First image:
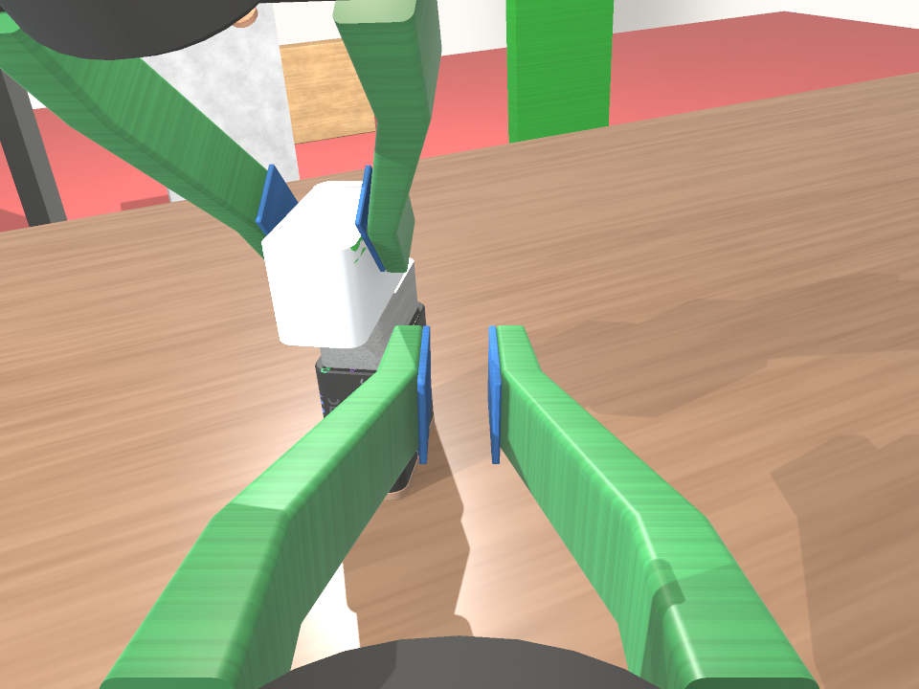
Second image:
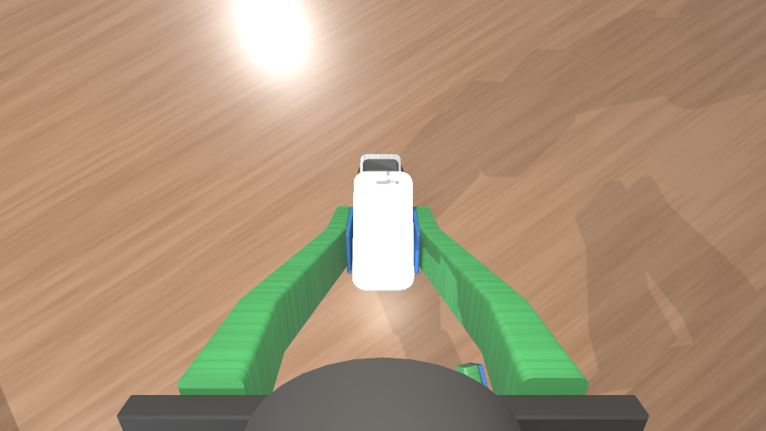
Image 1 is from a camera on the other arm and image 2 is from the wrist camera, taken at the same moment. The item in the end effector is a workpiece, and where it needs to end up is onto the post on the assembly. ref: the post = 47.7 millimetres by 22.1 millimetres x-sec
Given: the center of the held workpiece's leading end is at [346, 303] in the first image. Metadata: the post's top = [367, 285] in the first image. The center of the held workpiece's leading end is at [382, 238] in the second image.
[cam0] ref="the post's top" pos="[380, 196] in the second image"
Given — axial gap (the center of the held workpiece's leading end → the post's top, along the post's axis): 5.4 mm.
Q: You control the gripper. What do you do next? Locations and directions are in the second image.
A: Move the workpiece 1.0 mm to the left and 24.2 mm toward the top of the picture. Then guide it straight on.

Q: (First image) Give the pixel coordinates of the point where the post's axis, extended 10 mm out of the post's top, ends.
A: [363, 258]

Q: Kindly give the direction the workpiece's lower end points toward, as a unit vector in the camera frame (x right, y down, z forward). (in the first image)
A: [0.05, 0.85, 0.52]

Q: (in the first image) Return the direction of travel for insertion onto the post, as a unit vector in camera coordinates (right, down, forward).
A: [0.05, 0.87, 0.49]

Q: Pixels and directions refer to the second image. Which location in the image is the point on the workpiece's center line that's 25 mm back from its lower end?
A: [383, 230]

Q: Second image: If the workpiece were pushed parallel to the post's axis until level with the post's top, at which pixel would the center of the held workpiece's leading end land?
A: [382, 240]

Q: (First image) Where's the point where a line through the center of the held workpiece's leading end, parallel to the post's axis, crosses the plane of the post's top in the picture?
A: [348, 319]

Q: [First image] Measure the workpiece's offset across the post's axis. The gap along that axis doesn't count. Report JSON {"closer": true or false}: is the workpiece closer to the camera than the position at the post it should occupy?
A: {"closer": true}
